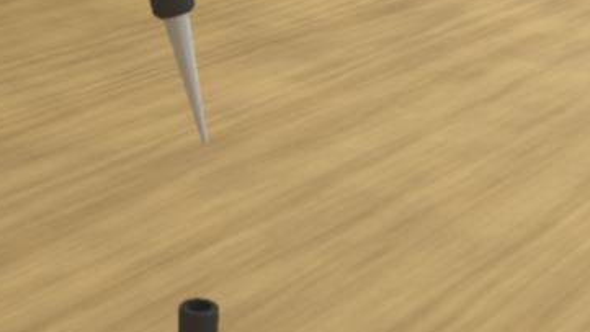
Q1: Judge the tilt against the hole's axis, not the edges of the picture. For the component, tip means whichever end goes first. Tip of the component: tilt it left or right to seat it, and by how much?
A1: Left by 15°
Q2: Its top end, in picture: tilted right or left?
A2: left
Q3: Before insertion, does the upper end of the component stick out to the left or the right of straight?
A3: left
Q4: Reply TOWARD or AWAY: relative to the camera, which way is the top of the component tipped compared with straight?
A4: AWAY
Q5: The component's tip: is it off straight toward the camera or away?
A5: Toward, by 4°.
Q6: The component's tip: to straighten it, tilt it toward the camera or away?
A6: Away, by 4°.
